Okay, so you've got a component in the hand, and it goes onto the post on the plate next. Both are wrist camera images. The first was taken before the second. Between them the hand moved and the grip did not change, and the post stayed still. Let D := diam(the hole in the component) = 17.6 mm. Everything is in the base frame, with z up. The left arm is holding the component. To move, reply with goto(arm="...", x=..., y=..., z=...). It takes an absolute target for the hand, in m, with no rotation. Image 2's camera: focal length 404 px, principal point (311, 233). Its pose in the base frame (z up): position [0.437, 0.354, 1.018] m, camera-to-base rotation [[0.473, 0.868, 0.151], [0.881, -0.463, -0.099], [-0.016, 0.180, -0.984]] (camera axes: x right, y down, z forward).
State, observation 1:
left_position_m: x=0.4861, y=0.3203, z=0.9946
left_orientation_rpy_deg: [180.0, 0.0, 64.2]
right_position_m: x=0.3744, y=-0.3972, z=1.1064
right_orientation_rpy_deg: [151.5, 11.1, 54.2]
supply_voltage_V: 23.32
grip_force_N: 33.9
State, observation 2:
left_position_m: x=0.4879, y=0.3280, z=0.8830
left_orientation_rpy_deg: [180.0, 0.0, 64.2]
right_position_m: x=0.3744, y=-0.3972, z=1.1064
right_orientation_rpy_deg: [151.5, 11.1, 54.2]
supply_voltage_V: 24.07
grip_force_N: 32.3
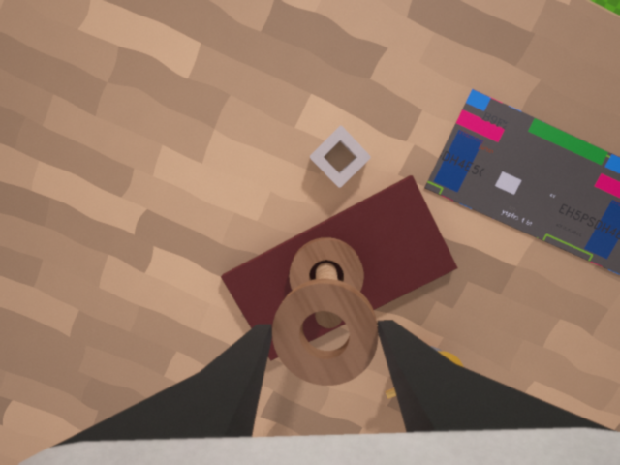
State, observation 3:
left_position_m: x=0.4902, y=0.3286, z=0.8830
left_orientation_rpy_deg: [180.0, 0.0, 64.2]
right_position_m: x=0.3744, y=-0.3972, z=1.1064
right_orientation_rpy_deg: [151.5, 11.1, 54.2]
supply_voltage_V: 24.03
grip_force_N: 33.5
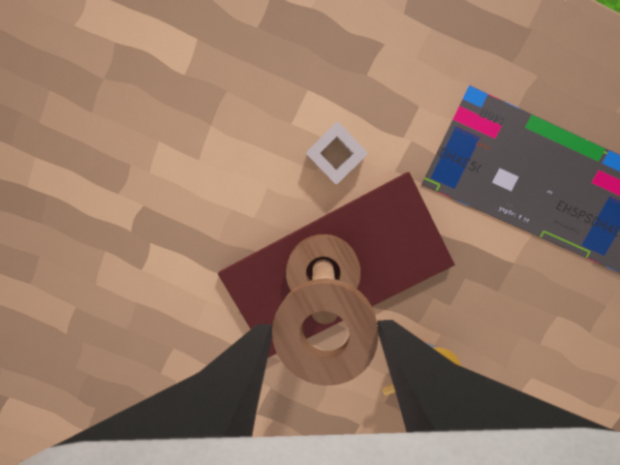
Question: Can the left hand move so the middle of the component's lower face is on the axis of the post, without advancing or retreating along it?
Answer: goto(arm="left", x=0.4858, y=0.3305, z=0.8830)
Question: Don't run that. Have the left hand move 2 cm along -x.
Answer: goto(arm="left", x=0.4702, y=0.3286, z=0.8830)
